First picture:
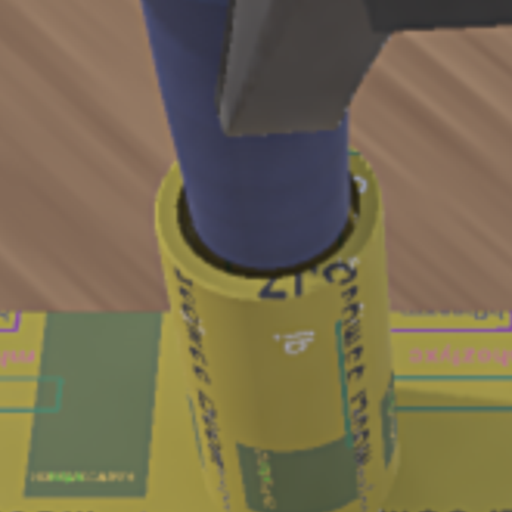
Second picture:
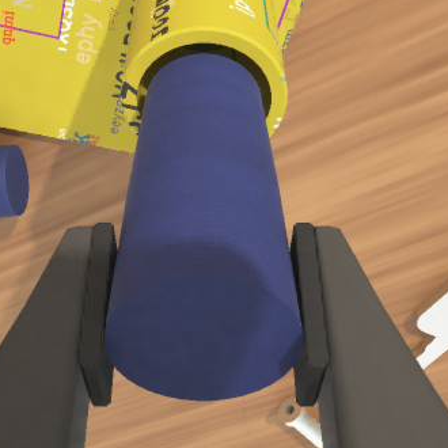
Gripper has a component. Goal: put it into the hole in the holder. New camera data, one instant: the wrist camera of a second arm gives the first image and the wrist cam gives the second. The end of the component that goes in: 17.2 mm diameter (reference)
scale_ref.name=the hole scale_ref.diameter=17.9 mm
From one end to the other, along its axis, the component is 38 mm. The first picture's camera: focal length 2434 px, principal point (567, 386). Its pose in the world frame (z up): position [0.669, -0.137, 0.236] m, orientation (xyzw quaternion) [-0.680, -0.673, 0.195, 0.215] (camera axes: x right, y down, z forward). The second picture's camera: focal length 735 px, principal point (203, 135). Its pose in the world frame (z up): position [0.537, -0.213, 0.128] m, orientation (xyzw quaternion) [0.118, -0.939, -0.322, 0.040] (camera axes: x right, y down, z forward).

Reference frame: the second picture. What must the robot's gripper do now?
It's lined up and straight, so guide it straight in.
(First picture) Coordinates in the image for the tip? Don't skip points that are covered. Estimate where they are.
(270, 204)
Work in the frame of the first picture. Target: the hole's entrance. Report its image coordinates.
(268, 205)
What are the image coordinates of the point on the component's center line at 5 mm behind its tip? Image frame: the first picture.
(266, 172)
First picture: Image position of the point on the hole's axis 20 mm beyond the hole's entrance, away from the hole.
(250, 69)
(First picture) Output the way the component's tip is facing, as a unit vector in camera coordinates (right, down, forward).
[-0.02, 0.56, 0.83]
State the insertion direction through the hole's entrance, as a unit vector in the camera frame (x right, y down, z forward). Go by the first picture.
[-0.02, 0.56, 0.83]
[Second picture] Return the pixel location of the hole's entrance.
(204, 101)
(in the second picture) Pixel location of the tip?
(203, 103)
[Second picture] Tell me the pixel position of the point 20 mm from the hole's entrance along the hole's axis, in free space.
(204, 205)
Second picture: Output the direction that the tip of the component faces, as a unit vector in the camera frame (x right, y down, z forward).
[0.00, -0.61, 0.79]
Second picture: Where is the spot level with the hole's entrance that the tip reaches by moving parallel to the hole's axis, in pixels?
(203, 102)
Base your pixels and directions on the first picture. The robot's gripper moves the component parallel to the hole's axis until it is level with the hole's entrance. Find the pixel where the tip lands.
(270, 205)
